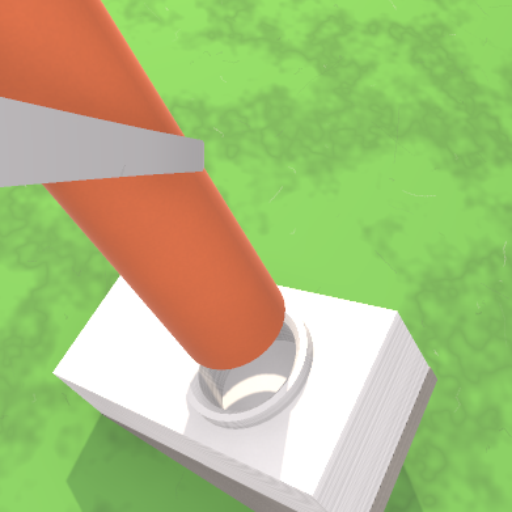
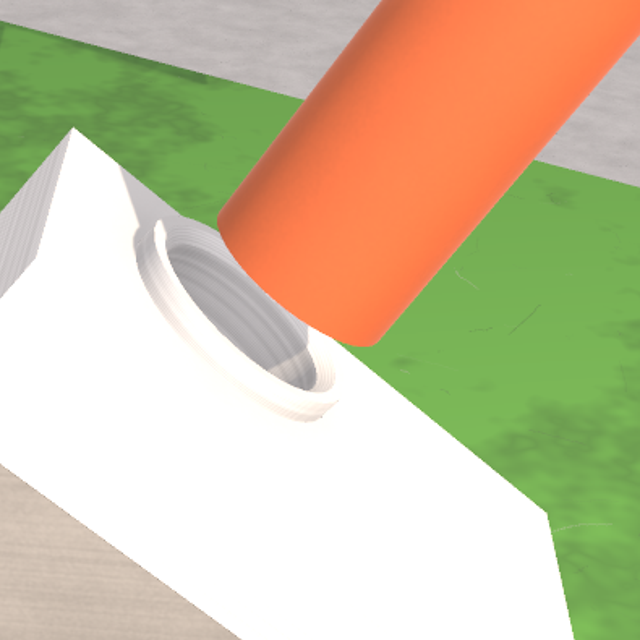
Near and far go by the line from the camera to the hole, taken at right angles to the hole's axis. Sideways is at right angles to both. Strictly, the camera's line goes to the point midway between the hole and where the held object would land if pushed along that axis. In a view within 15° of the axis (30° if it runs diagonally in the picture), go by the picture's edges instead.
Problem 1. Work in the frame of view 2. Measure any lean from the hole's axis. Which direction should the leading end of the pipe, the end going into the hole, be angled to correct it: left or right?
left
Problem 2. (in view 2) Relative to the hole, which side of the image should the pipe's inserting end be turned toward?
Left
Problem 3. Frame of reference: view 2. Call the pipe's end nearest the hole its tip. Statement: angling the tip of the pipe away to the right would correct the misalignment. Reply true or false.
false
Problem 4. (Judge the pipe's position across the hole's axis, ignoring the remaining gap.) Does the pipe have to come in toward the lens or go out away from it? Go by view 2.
out
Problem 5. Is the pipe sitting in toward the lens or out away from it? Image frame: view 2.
in
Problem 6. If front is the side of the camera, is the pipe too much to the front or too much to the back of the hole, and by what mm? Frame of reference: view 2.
Too much to the front, 5 mm.
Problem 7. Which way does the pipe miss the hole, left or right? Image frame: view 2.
right
